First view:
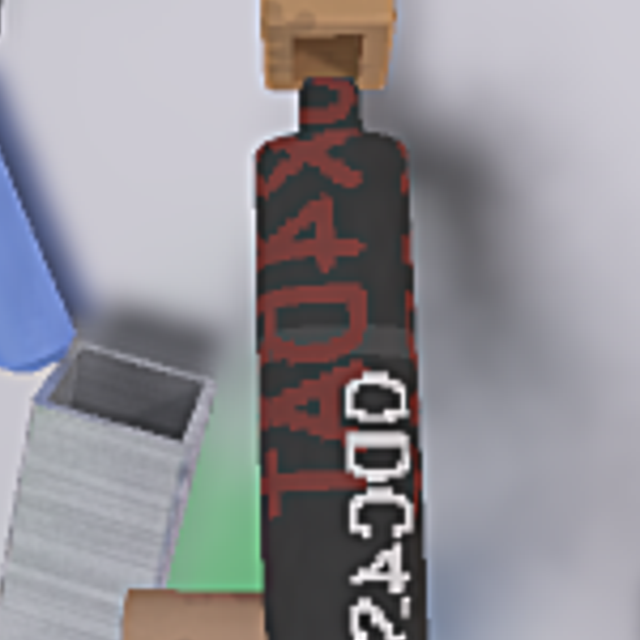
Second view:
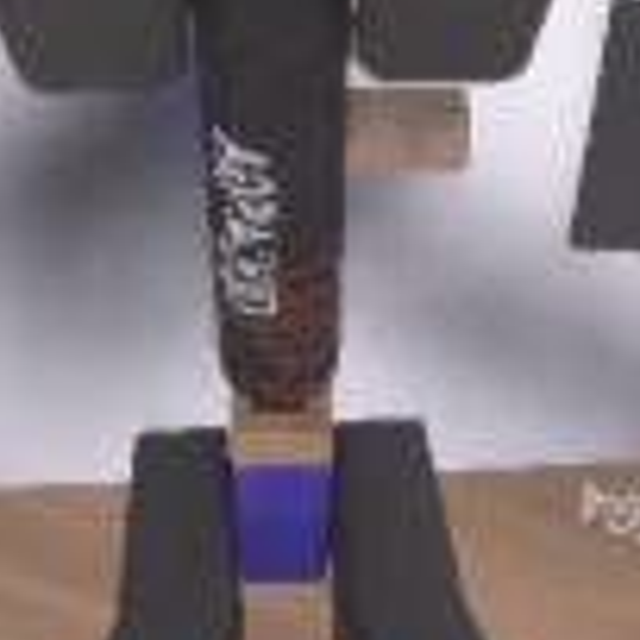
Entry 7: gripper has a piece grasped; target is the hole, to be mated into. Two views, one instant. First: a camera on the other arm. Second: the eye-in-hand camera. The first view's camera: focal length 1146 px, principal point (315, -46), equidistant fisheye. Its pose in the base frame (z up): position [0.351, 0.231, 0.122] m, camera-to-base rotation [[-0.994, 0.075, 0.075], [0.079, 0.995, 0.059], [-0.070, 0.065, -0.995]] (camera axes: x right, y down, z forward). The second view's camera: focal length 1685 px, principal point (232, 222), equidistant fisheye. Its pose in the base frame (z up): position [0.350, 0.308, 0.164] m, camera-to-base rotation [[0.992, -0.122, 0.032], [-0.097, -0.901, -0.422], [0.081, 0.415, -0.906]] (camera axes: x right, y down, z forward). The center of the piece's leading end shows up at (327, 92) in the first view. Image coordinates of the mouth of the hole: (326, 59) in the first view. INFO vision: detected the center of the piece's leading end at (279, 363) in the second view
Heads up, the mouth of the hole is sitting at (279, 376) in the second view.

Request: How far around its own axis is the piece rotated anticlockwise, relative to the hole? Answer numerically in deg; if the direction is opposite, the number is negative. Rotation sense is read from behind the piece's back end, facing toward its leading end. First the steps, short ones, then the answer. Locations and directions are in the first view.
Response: Across its leading end, its midline runs from (305, 92) to (350, 91)
Matched to the hole, that would run from (305, 92) to (350, 91)
So it's rolled about 0°
Final answer: 0
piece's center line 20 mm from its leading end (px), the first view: (338, 418)
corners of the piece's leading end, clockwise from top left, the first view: (305, 76), (352, 76), (349, 106), (304, 107)
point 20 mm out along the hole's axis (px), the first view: (337, 378)
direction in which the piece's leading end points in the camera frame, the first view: [-0.02, -0.85, 0.52]
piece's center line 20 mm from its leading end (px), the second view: (276, 233)
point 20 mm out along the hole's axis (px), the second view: (277, 250)
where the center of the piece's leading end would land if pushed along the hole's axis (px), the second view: (279, 376)
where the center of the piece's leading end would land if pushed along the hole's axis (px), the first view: (326, 59)
